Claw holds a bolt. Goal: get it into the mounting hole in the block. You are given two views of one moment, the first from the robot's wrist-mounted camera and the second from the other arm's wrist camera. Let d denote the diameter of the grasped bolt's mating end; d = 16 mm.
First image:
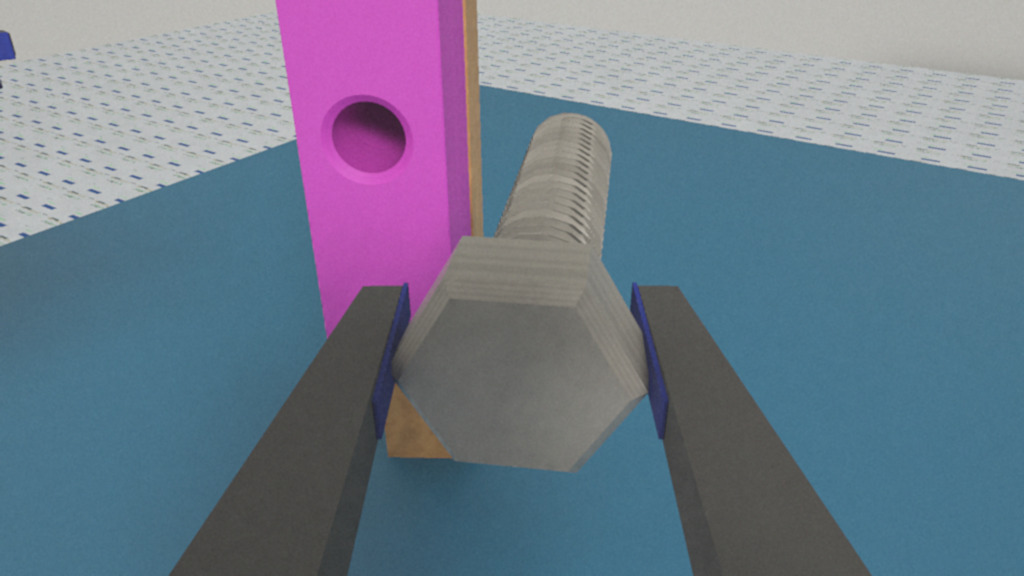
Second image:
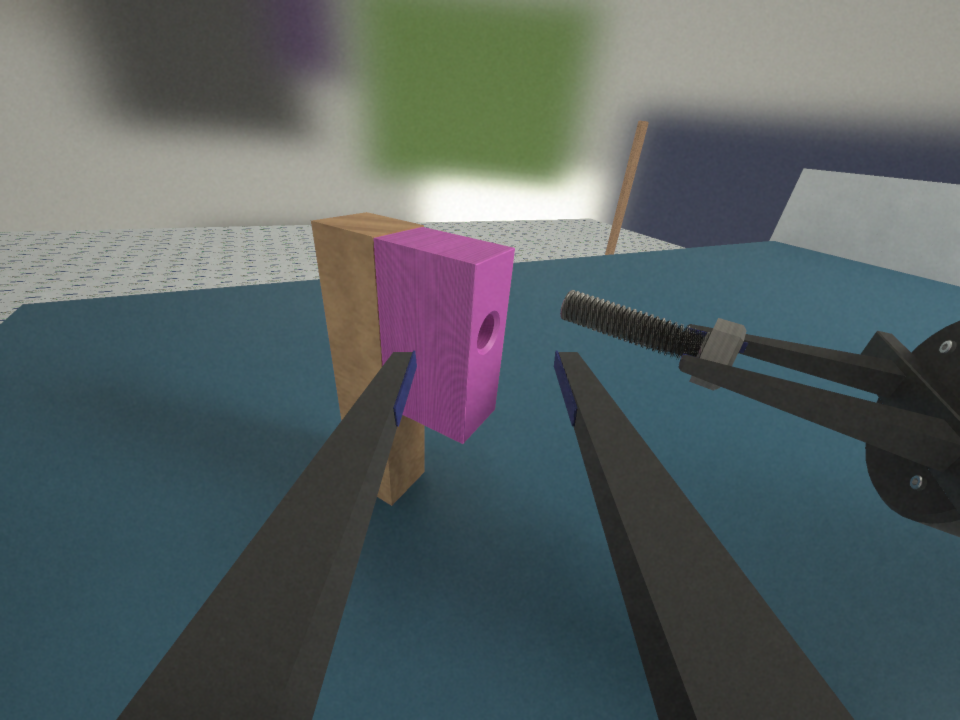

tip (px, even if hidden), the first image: [570, 152]
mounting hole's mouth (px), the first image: [367, 141]
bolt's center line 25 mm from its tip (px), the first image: [557, 205]
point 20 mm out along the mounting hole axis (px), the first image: [346, 174]
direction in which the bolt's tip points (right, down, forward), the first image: [0.14, -0.51, 0.85]
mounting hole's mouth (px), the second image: [488, 333]
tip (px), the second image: [567, 304]
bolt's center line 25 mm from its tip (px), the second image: [615, 320]
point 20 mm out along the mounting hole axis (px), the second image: [530, 347]
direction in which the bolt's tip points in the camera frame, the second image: [-0.80, -0.37, 0.47]
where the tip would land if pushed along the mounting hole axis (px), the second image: [530, 294]
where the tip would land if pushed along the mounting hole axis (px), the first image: [567, 120]
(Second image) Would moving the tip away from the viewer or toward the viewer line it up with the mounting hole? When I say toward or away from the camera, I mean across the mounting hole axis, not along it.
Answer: toward
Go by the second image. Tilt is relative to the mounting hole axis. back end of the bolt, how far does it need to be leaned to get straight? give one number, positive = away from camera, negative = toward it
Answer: +5.6°
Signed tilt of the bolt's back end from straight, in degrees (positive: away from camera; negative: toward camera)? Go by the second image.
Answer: -5.6°
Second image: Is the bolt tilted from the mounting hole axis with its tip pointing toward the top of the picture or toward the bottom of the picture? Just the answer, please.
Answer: up
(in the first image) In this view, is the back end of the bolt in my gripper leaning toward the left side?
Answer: Yes
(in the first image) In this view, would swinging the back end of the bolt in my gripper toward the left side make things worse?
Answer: Yes
